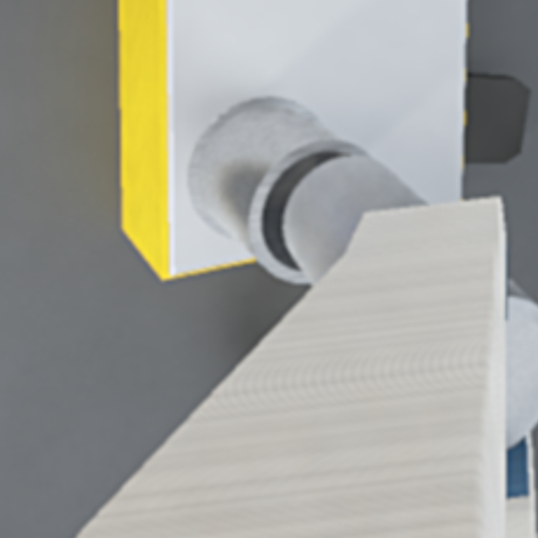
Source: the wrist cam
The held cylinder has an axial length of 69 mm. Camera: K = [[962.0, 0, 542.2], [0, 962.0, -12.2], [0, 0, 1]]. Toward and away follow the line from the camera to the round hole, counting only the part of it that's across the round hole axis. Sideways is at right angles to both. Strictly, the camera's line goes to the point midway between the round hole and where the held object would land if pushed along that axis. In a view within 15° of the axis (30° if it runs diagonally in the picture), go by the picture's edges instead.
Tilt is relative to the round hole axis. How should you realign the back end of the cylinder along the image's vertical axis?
Tilt it up
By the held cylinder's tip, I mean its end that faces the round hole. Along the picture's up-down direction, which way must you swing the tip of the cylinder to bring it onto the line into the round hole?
Downward
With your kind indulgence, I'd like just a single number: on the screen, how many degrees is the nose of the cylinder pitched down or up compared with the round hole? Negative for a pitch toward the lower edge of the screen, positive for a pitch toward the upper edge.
+6.5°
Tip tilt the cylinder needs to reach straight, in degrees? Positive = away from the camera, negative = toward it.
-4.0°
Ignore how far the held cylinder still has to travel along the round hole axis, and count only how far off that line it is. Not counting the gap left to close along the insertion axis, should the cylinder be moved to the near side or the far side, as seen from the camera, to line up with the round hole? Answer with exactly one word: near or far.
near
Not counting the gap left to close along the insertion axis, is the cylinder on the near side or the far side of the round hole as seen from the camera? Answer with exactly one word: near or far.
far
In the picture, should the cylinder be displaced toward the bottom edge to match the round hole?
Yes
